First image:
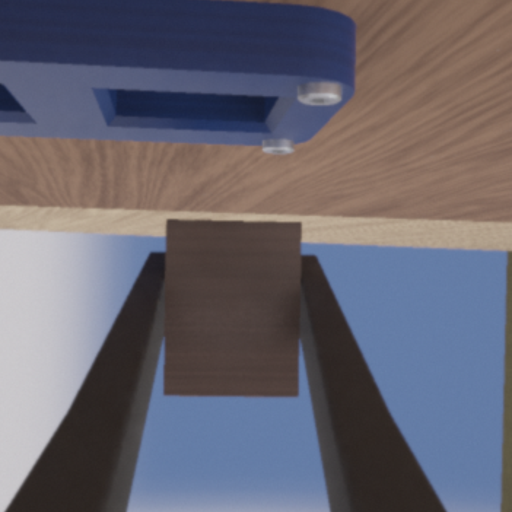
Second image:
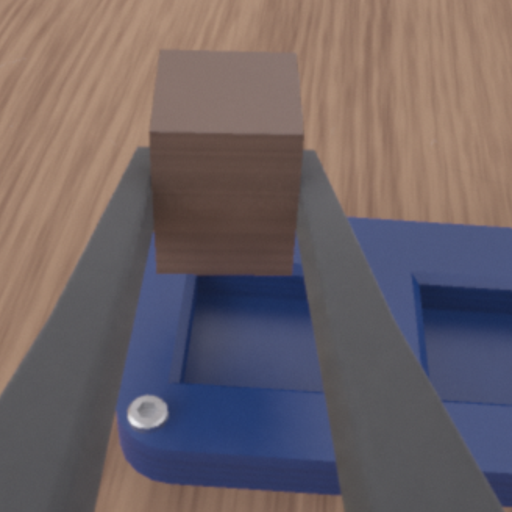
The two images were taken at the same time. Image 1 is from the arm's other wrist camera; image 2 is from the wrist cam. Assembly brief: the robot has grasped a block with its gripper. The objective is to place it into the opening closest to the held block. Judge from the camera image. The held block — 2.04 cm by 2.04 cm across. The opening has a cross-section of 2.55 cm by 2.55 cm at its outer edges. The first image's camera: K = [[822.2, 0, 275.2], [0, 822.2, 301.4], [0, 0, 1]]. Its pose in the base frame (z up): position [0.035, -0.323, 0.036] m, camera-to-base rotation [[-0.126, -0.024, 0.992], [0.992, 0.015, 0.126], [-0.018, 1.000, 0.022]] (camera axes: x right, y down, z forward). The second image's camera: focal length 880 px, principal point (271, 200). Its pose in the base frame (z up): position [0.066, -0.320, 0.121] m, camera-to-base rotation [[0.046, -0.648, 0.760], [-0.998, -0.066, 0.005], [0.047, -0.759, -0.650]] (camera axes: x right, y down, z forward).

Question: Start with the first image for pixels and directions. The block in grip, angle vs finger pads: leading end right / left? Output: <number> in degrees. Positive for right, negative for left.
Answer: 0

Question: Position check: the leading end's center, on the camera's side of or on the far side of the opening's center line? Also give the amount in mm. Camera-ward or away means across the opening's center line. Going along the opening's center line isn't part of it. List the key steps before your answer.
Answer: The first image: leading end at (234, 225), opening at (193, 113)
The second image: leading end at (225, 229), opening at (263, 320)
Let g be the gap along the axis, d the offset away from the first image's camera, and s the offset to the right in the first image
s ≈ 6.9 mm
In the first image it looks 17.5 mm out along the axis: 0.98 g + 0.2 d - 0.01 s = 17.5
In the second image it looks 14.0 mm out along the axis: 0.67 g + 0.75 d - 0.03 s = 14.0
Solving: g = 17.2 mm, d = 3.6 mm
So: Far side, 3.6 mm

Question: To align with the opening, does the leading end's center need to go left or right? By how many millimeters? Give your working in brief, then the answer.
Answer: Leading end at (234, 225), opening at (193, 113)
Gap along the axis ≈ 17.1 mm
Pushed straight in, it lands at (235, 119)
Its miss has a component of 43.1 px right
Scale that way ≈ 6.28 px/mm
Offset = 43.1 / 6.28 = 6.9 mm
So: Left, 6.9 mm

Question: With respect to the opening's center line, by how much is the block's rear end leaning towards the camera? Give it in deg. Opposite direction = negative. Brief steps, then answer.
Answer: If it were straight, the block would be seen about 86° from end-on
It's seen about 86° from end-on
Its rear end leans 86 - 86 = 0°
So: 0

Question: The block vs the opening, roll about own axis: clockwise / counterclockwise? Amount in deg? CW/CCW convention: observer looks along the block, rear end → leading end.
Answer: Counterclockwise, 4°

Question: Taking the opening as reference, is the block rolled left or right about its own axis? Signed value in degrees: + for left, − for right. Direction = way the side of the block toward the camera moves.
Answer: 4

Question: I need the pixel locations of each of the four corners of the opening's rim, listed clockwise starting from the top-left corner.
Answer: (103, 90), (284, 99), (264, 131), (116, 125)

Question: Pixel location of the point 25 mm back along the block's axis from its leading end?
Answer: (231, 378)

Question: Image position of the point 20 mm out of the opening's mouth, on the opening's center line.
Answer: (190, 240)

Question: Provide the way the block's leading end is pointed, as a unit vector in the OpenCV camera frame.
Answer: [0.02, -1.00, -0.02]

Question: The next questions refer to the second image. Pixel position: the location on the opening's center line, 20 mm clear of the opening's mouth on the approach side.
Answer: (269, 233)

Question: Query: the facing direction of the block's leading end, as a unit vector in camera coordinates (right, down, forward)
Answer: [-0.05, 0.76, 0.65]

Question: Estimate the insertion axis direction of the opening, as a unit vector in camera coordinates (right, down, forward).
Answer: [-0.05, 0.76, 0.65]

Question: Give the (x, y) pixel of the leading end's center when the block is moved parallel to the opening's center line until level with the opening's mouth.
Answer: (224, 302)

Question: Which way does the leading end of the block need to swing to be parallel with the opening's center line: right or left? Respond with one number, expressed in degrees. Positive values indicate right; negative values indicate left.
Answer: 0
